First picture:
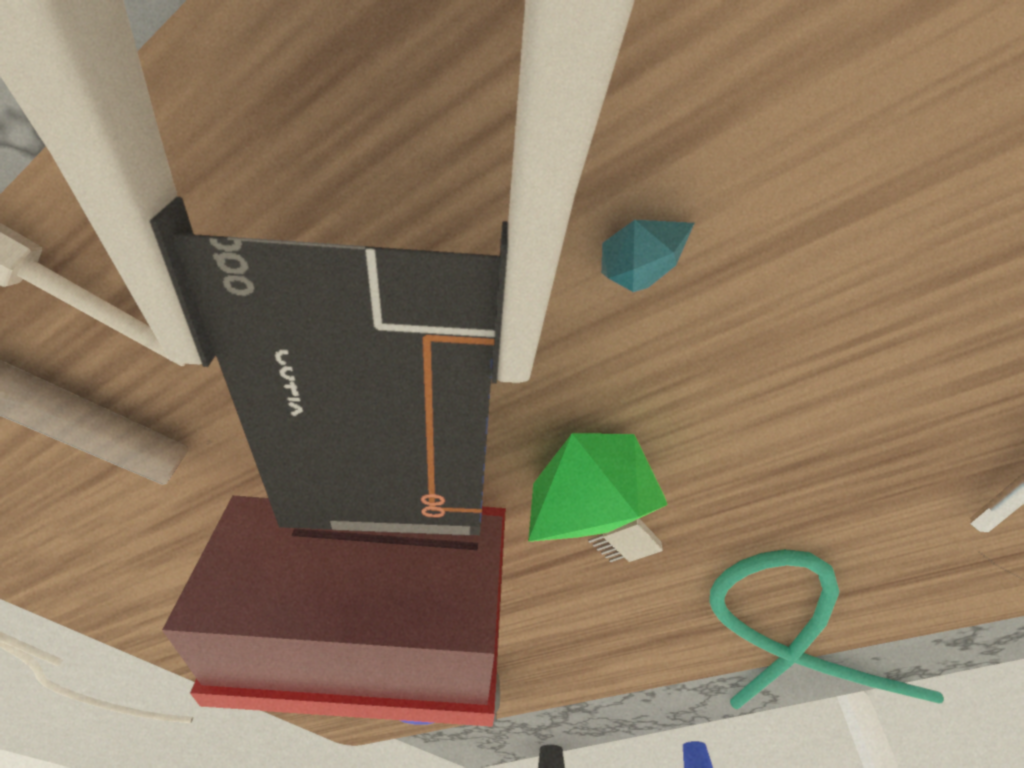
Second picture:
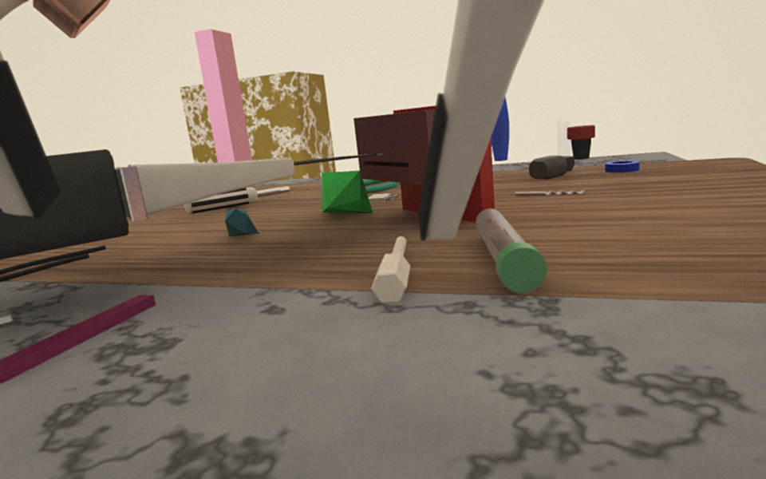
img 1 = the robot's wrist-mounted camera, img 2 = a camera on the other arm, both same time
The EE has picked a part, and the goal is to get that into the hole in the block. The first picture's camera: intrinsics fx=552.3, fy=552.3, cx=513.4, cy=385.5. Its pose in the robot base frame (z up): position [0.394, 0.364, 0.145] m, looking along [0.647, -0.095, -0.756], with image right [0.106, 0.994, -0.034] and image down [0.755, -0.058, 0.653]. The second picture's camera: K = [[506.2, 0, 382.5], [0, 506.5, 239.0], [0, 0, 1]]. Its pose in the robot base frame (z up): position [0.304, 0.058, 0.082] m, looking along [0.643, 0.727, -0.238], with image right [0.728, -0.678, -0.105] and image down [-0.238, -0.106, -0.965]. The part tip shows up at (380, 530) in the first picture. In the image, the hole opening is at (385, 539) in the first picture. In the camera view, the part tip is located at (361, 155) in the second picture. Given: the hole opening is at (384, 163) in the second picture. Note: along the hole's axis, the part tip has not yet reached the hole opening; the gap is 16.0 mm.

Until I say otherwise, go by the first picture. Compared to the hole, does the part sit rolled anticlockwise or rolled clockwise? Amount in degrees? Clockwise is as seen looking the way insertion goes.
Anticlockwise, 2.5°
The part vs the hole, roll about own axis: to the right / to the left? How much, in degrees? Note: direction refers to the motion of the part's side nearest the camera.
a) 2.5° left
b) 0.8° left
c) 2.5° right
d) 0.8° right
c
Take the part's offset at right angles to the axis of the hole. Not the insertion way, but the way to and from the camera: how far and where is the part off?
7.7 mm too close to the camera
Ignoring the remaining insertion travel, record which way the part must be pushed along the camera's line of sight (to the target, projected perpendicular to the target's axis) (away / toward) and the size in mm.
Away, 7.7 mm
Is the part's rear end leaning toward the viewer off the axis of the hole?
Yes
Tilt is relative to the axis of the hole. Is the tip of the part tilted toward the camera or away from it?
away
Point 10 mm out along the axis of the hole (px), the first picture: (383, 519)
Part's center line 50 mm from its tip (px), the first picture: (361, 399)
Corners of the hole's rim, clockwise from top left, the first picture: (294, 528), (478, 542), (477, 550), (291, 536)
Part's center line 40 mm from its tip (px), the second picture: (303, 162)
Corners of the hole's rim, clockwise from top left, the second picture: (363, 161), (408, 162), (408, 167), (363, 164)
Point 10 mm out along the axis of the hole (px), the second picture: (371, 166)
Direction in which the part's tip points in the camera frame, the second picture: [0.84, -0.19, 0.50]
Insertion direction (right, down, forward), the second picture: [0.84, -0.21, 0.49]
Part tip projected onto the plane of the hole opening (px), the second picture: (381, 152)
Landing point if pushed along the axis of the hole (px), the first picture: (385, 562)
